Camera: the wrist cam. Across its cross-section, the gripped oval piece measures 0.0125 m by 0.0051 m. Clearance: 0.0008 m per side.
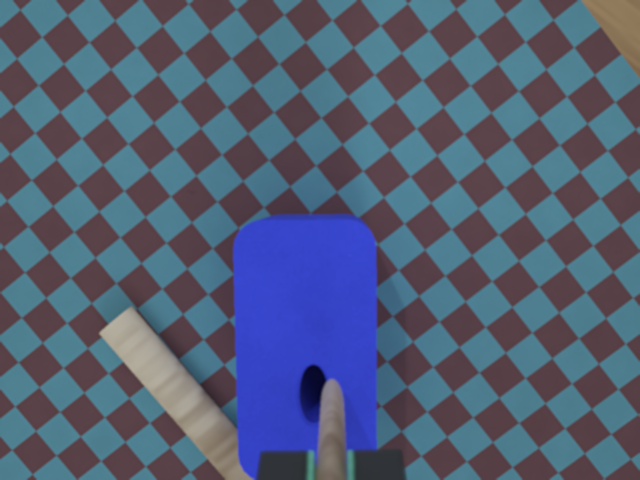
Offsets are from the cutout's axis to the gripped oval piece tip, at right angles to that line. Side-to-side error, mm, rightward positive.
4.6 mm
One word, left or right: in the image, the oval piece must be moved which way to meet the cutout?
left
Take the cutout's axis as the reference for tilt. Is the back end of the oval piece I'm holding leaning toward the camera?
Yes.
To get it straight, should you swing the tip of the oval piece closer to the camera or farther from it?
closer
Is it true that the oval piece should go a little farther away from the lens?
Yes
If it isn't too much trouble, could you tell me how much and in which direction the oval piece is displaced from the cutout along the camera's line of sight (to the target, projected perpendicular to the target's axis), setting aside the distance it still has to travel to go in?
0.7 mm toward the camera
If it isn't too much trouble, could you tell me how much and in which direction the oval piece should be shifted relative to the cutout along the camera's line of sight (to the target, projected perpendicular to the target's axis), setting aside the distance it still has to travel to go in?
0.7 mm away from the camera
